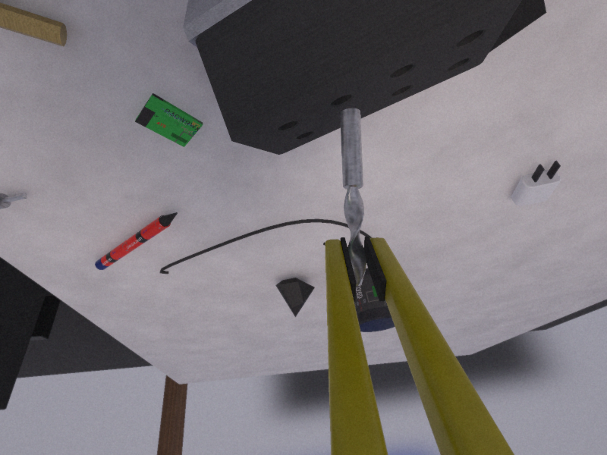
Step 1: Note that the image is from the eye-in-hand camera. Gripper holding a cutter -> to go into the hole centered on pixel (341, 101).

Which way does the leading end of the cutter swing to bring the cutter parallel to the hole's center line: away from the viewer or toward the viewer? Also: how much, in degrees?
toward, 6°
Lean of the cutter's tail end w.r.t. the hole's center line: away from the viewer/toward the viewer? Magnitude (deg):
toward, 6°
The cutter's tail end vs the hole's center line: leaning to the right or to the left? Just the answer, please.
left
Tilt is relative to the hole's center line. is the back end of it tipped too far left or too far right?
left
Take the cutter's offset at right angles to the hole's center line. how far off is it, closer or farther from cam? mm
closer, 9.7 mm
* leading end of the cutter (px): (350, 110)
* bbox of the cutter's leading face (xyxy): [341, 107, 358, 113]
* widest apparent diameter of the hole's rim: 23 px
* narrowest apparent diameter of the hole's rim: 7 px
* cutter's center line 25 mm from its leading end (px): (352, 174)
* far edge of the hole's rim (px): (342, 104)
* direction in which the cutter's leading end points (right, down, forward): [-0.04, -1.00, 0.01]
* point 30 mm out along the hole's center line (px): (365, 168)
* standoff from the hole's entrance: 7.6 mm
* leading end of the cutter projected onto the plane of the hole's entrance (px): (343, 91)
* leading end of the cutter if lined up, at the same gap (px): (347, 118)
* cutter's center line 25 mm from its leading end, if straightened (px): (371, 171)
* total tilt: 18°
